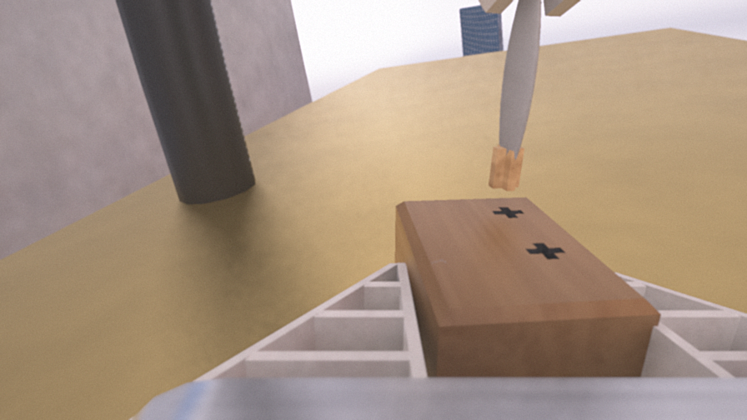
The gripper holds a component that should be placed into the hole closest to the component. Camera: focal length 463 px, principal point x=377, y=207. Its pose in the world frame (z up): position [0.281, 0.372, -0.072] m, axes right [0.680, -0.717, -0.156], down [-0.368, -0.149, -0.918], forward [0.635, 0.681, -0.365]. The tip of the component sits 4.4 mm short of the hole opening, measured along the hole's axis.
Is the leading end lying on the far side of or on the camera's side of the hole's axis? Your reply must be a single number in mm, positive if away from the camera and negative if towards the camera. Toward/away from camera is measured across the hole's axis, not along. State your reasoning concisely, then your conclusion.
Leading end at x=503, y=186, hole at x=508, y=212
Gap along the axis ≈ 4.4 mm
Pushed straight in, it lands at x=501, y=206
Its miss has a component of 5.2 px away from the camera
Scale that way ≈ 1.66 px/mm
Offset = 5.2 / 1.66 = 3.1 mm
=> 3.1
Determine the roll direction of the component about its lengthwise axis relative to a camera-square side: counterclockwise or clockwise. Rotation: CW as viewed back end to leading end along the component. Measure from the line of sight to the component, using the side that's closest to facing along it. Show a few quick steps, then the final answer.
Across its leading end, its midline runs from x=490, y=187 to x=516, y=186
Square to the camera, that would run from x=488, y=185 to x=518, y=188
So it's rolled about 31° counterclockwise
=> counterclockwise
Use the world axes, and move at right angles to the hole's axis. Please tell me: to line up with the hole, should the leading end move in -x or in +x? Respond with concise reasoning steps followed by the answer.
Move right ≈ 1.4 mm, along [0.45, -0.88, -0.14]
Move away from the camera ≈ -3.2 mm, along [0.89, 0.46, -0.06]
x: 1.4 × 0.45 + -3.2 × 0.89 = -2.2 mm
=> -x
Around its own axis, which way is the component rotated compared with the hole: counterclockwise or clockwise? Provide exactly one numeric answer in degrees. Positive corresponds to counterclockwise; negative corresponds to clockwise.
9
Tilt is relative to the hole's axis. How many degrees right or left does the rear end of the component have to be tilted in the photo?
2° left.
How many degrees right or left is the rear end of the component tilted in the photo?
2° right.
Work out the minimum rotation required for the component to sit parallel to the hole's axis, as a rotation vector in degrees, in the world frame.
[-1, -2, 0]
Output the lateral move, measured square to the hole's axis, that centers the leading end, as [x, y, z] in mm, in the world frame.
[-2.1, -2.7, 0.0]
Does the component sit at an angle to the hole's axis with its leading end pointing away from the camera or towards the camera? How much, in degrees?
towards, 1°
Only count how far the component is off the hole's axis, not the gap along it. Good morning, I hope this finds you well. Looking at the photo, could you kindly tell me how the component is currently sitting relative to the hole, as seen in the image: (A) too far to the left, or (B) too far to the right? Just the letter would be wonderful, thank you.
A
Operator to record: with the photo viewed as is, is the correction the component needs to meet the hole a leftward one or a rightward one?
Rightward
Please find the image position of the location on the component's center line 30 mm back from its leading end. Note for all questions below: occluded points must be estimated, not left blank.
x=524, y=32
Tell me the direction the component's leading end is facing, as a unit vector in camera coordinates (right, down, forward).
[-0.04, 0.94, 0.35]
